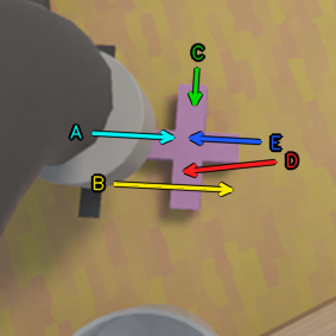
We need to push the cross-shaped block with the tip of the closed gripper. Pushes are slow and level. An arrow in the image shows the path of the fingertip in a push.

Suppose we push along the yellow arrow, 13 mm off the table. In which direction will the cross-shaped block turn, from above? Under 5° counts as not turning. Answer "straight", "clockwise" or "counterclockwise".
counterclockwise
